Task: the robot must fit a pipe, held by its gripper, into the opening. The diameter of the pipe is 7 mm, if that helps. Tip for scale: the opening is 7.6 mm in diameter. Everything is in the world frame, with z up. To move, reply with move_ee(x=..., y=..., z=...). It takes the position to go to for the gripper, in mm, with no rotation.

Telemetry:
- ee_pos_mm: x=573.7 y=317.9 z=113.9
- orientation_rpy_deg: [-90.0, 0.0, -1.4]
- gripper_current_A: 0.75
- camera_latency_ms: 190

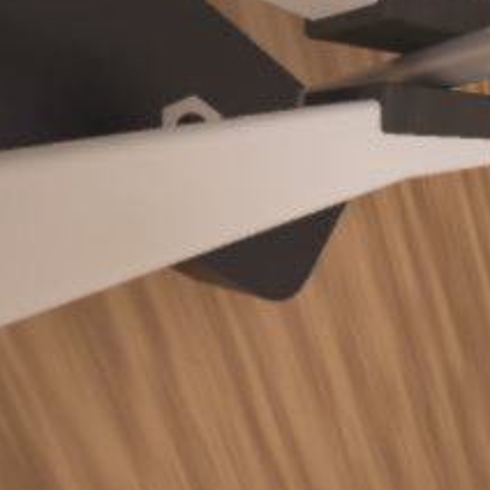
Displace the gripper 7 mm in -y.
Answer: move_ee(x=573.7, y=310.9, z=113.9)
